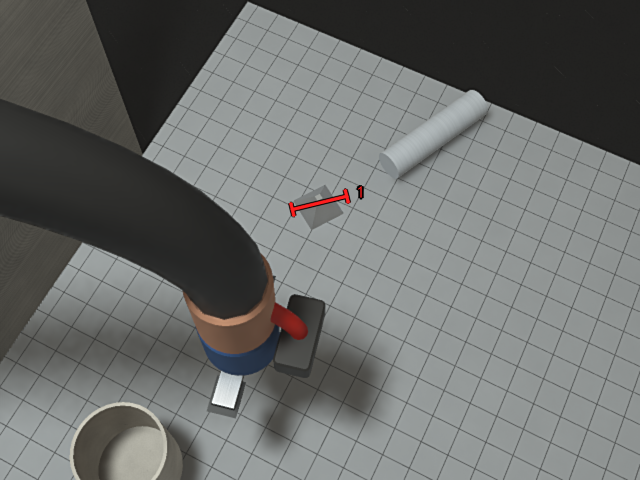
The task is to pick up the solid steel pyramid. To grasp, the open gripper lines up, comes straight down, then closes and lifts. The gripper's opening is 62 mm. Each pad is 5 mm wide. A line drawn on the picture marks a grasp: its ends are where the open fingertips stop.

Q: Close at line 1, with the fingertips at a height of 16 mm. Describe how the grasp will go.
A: It slips out of the fingers as they lift.
